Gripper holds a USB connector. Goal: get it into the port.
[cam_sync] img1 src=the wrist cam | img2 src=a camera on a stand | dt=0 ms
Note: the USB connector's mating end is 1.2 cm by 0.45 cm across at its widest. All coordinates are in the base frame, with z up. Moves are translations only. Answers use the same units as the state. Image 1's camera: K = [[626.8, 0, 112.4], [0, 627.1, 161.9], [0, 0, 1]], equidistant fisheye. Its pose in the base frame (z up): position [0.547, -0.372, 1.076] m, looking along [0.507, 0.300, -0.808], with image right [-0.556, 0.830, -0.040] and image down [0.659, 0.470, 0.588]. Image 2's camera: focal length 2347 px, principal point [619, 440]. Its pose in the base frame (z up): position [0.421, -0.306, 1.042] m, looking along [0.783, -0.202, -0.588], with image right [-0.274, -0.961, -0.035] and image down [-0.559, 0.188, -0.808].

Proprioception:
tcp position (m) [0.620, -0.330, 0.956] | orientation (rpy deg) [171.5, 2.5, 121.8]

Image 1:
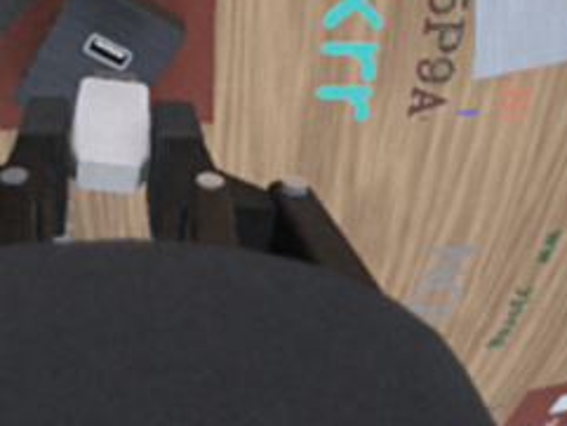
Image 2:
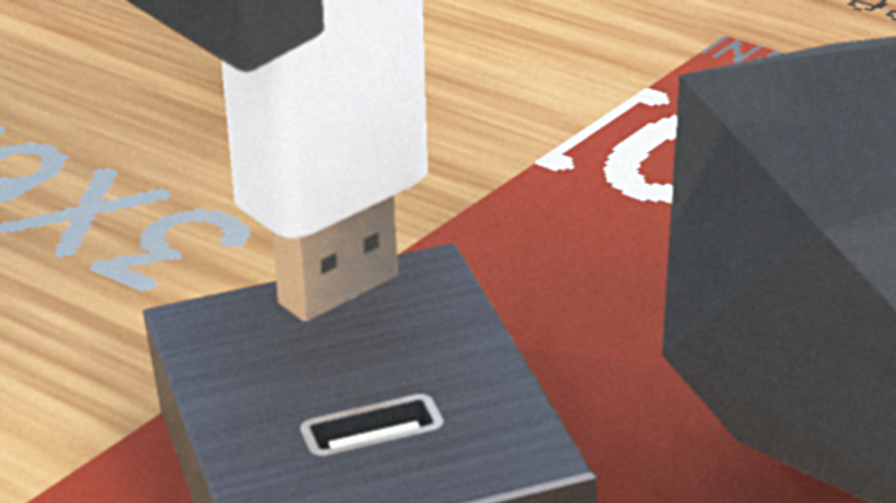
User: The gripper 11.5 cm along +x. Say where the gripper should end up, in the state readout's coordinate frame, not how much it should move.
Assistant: [0.735, -0.330, 0.956]
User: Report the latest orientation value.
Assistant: [171.5, 2.5, 121.8]
